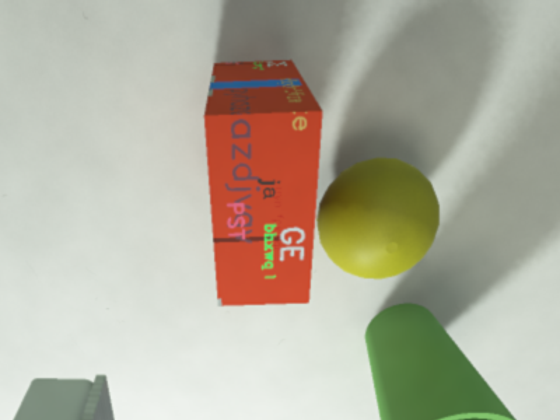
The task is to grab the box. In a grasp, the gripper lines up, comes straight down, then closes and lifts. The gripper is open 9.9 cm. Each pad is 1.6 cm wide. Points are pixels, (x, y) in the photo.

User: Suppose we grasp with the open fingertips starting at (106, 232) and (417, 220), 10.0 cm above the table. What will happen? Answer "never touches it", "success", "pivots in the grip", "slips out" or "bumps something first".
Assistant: never touches it
